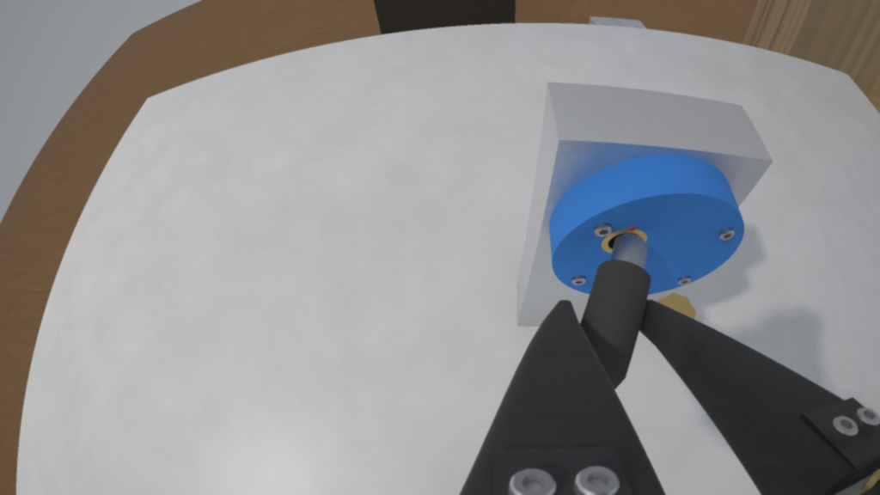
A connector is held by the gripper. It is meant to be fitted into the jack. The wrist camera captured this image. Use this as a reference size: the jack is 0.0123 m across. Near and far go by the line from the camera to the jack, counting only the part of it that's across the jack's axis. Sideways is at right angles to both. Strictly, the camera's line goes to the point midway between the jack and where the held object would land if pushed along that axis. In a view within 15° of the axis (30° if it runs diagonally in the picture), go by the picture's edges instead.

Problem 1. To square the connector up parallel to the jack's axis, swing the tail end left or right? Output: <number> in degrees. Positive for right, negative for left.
20
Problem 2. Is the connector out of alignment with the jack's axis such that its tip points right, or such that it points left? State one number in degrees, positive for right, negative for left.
20
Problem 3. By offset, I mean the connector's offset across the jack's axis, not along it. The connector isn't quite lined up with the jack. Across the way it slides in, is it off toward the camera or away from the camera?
toward
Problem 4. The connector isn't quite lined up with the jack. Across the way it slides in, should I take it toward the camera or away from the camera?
away
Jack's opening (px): (624, 241)
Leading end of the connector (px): (632, 240)
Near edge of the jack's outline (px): (622, 233)
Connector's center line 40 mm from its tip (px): (602, 350)
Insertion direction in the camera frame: [0.08, -0.86, 0.50]
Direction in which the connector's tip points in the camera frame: [0.43, -0.81, 0.39]
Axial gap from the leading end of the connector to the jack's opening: 2.9 mm
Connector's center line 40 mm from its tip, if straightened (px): (649, 356)
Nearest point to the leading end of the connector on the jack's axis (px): (625, 249)
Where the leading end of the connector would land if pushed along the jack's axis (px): (631, 233)
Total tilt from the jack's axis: 22°
